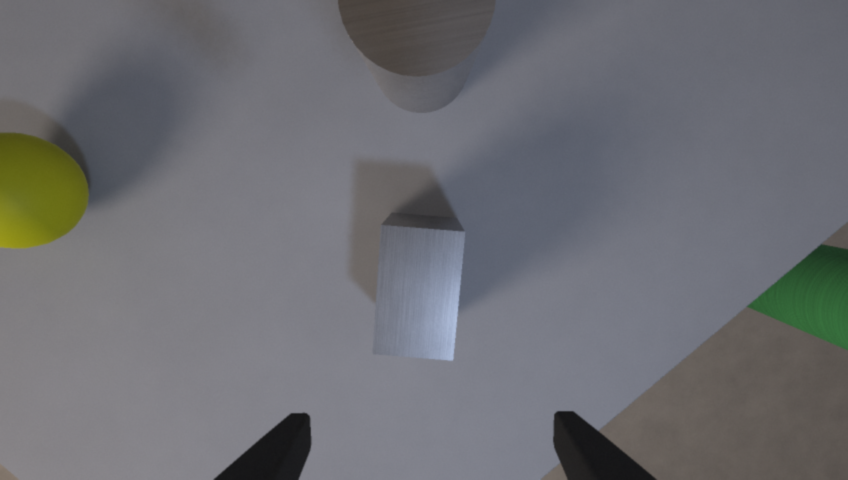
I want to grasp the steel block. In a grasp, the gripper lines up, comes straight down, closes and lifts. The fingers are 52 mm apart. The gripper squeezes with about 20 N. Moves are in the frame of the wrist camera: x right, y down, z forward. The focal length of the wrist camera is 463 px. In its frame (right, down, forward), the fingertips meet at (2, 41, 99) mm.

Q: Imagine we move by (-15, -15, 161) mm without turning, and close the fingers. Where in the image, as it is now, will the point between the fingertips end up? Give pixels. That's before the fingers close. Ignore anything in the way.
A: (401, 285)

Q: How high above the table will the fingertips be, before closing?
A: 48 mm

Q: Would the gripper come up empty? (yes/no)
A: yes

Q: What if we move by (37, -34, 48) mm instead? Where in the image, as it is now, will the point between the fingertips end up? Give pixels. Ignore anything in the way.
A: (547, 260)

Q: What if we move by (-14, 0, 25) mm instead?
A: (377, 391)
